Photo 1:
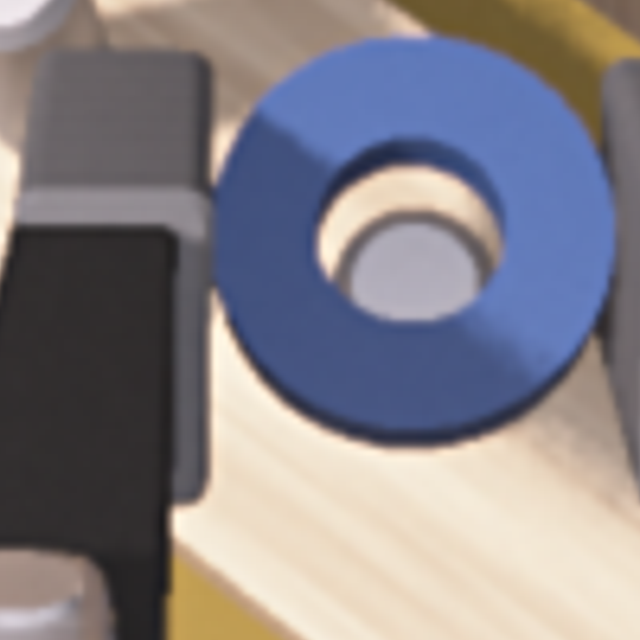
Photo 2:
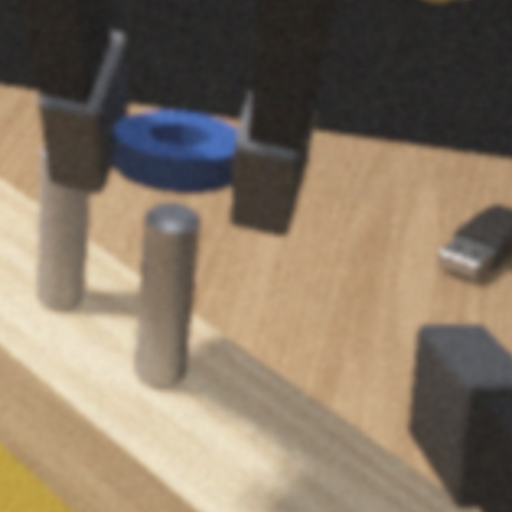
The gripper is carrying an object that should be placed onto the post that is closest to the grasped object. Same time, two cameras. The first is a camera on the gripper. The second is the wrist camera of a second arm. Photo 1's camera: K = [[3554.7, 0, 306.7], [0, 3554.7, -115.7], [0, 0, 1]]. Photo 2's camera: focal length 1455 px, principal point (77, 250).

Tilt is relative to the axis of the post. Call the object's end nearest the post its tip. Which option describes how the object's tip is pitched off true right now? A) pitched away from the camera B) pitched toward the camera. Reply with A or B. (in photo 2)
B

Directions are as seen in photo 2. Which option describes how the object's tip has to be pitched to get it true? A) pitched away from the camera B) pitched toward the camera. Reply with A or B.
A
